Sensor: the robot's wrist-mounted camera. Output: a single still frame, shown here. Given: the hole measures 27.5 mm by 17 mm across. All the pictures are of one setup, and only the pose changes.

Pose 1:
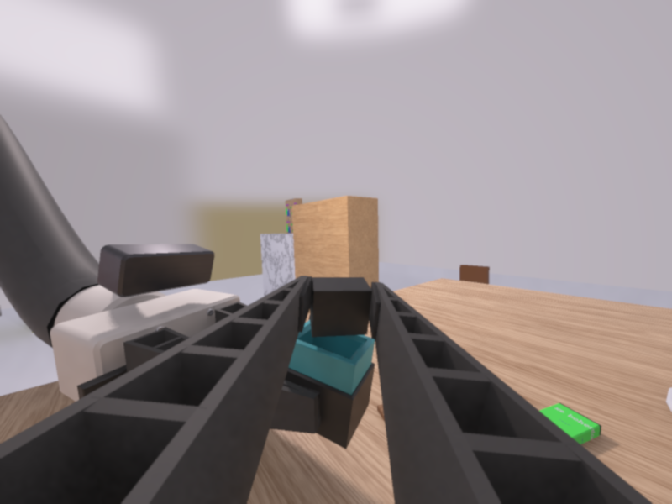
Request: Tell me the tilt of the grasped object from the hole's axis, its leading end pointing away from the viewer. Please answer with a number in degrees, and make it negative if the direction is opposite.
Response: +7
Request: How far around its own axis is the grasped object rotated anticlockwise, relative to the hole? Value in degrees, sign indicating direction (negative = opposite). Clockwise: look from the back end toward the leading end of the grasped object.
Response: +36
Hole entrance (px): (330, 337)

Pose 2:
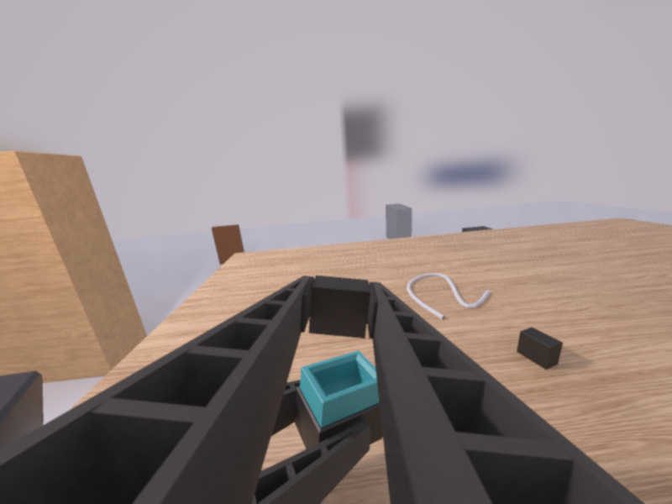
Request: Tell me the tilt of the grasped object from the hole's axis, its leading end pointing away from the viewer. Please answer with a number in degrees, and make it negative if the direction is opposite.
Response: 0
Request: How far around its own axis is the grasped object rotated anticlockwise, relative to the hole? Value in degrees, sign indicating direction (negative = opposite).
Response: -32
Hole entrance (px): (343, 372)

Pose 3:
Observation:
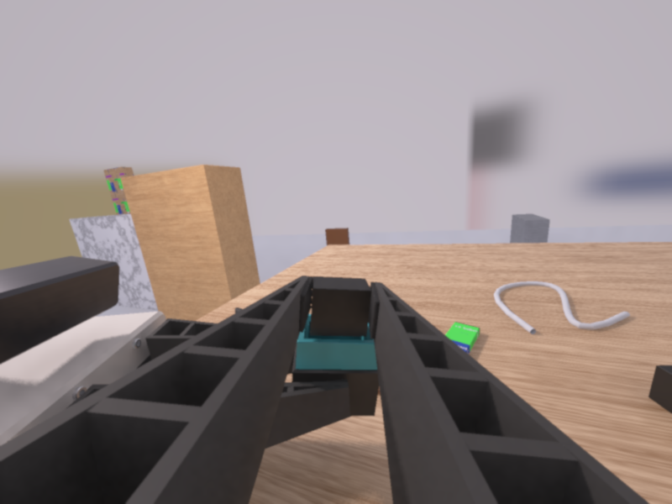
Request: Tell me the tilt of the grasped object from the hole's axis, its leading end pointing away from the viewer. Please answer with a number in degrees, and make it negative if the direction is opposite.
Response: 0
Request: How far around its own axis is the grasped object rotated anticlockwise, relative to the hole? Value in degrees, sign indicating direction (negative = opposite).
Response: 0
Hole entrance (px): (337, 327)

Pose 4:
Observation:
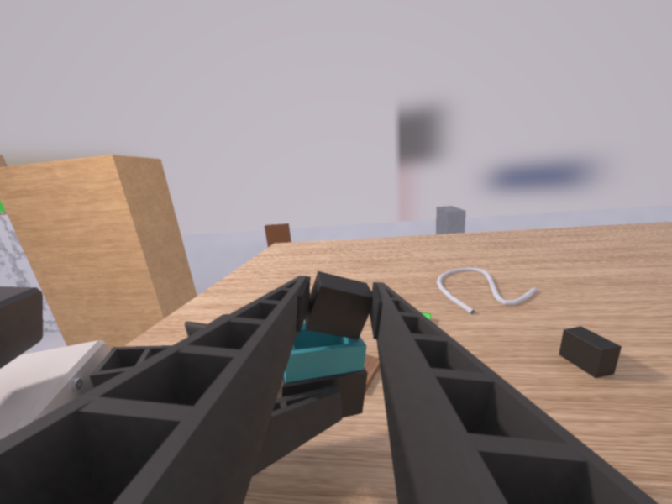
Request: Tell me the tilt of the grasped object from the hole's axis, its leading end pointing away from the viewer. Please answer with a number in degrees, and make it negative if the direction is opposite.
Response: +4
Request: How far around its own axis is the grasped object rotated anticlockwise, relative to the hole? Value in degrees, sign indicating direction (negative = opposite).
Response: -8
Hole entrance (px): (321, 333)

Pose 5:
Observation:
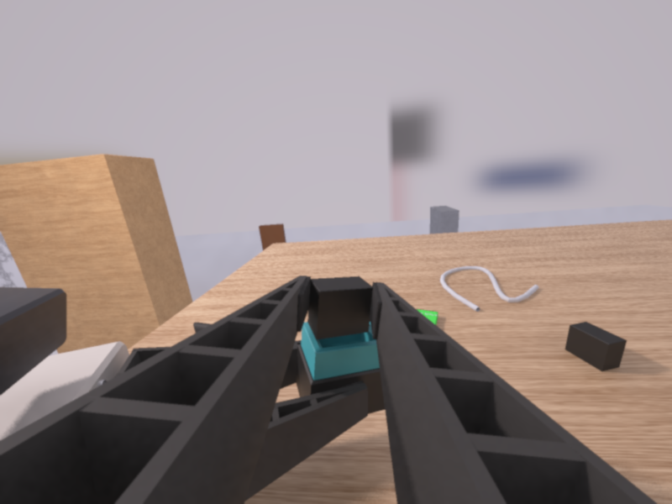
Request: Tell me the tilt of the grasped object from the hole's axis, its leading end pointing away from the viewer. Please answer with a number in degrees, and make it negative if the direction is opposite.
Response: 0
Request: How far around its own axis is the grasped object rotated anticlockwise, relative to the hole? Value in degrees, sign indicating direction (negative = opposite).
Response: +1
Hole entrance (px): (344, 331)

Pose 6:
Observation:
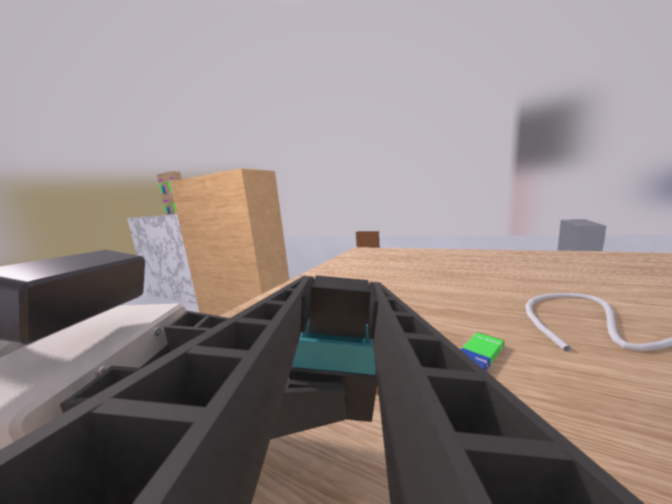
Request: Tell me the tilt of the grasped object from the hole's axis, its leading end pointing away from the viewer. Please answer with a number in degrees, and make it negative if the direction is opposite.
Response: 0
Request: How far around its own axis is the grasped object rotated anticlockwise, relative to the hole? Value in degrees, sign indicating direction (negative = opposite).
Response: 0
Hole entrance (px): (337, 328)

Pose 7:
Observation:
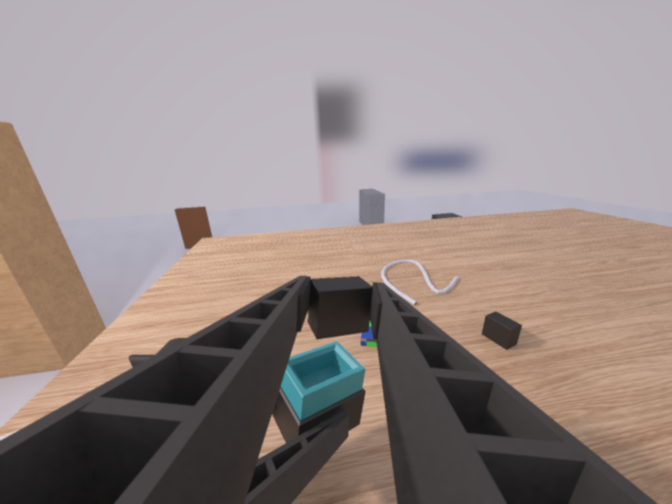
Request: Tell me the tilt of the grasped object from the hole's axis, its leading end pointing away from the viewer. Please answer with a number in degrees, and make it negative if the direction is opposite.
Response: -3
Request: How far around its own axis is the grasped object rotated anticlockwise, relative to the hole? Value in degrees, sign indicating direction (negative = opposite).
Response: -14
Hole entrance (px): (322, 364)

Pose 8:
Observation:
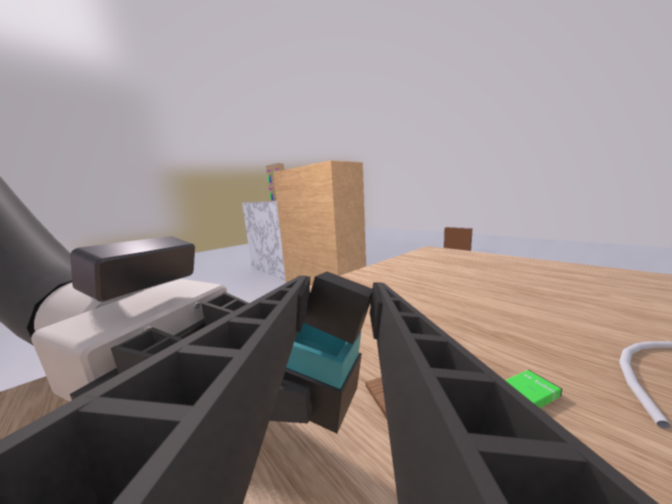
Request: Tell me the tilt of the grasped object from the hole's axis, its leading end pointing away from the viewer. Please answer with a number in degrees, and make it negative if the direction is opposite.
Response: -8
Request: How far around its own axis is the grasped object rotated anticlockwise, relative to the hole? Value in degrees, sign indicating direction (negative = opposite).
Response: +3
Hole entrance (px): (318, 334)
